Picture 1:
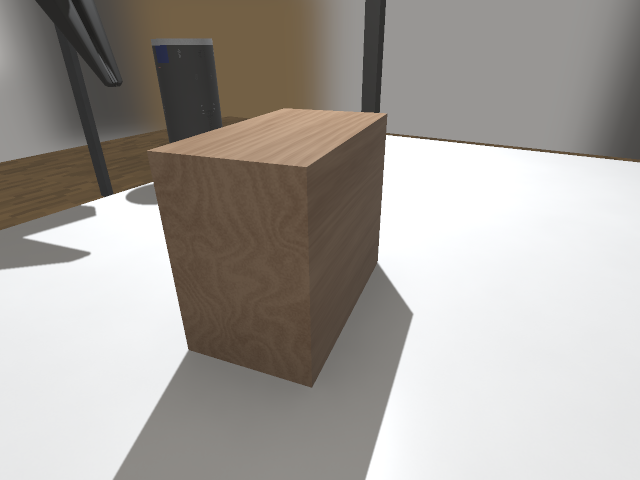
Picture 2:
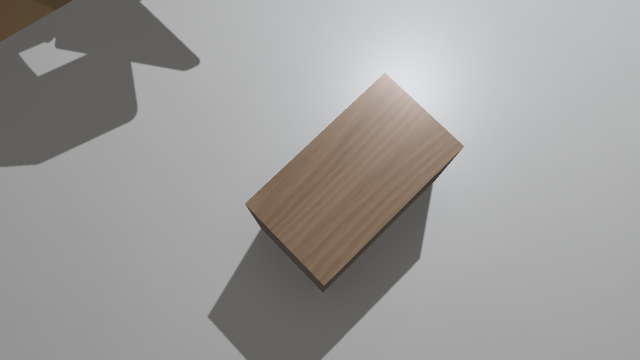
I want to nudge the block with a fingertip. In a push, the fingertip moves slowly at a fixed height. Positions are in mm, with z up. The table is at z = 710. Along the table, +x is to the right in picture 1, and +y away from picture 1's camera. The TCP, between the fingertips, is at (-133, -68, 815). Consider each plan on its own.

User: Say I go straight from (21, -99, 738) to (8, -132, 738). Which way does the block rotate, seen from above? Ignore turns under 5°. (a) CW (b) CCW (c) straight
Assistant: c

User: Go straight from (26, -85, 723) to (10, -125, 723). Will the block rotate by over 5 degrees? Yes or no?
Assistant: No

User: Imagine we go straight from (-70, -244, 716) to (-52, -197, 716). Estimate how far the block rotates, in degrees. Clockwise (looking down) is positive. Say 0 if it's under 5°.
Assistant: 8

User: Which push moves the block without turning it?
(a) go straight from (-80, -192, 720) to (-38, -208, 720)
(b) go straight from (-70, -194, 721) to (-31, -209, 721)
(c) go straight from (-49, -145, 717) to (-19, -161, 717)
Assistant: (c)
